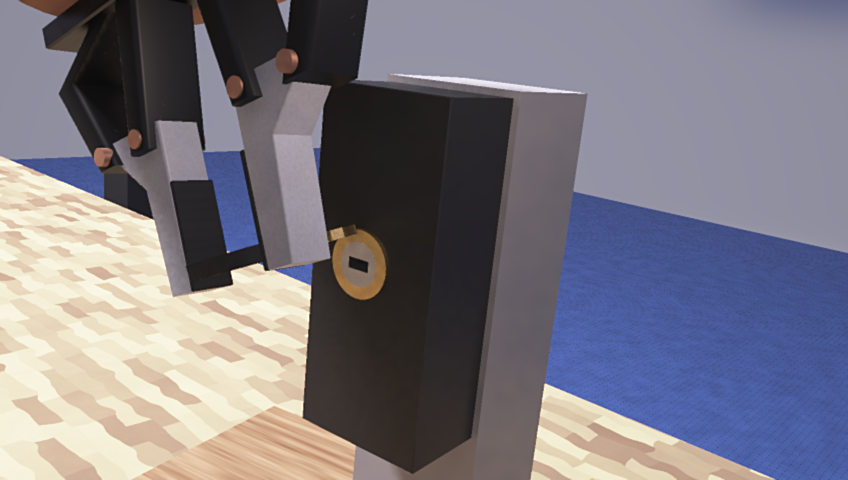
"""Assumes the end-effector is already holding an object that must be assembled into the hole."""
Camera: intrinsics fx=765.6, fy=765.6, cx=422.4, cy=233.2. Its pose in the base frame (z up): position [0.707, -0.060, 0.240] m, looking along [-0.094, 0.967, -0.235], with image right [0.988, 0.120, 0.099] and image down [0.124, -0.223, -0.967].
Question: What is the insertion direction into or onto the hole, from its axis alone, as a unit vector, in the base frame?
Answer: [0.50, 0.86, 0.00]

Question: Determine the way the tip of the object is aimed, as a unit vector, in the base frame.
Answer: [0.41, 0.91, 0.01]

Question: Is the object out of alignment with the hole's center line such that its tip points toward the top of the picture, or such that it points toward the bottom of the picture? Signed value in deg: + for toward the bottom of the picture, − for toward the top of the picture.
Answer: -3

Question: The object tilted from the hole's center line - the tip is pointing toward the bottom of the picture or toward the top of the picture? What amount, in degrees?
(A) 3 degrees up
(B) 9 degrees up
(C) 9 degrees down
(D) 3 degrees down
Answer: A

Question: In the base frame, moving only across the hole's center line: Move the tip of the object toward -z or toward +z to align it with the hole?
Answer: -z

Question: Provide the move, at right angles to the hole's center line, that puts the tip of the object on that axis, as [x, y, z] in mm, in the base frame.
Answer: [2.1, -1.2, -9.0]

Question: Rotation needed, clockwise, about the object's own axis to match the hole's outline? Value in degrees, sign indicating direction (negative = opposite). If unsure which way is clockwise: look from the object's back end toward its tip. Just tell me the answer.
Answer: +25

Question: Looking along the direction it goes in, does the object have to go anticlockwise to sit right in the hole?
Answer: No

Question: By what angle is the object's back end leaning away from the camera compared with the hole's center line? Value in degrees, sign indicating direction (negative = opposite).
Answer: -5

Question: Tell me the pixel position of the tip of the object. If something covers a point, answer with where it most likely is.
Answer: (353, 229)

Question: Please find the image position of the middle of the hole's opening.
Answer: (358, 264)

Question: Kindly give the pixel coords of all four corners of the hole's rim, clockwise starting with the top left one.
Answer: (349, 255), (368, 262), (367, 273), (348, 267)

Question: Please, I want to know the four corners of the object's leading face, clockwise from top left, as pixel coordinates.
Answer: (349, 226), (354, 224), (357, 233), (352, 235)

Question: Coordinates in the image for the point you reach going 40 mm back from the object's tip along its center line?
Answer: (245, 257)

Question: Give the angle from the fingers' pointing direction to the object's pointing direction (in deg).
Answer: 96 degrees

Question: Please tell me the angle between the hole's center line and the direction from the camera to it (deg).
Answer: 43 degrees

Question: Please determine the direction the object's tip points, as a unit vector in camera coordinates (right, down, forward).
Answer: [0.52, -0.16, 0.84]

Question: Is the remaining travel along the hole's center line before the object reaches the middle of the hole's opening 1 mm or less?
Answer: Yes

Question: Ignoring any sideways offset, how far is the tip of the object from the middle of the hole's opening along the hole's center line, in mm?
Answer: 0.3 mm

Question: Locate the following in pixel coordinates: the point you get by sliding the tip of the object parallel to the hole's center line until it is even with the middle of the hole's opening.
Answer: (354, 229)

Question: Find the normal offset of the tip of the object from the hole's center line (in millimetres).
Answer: 9.3 mm
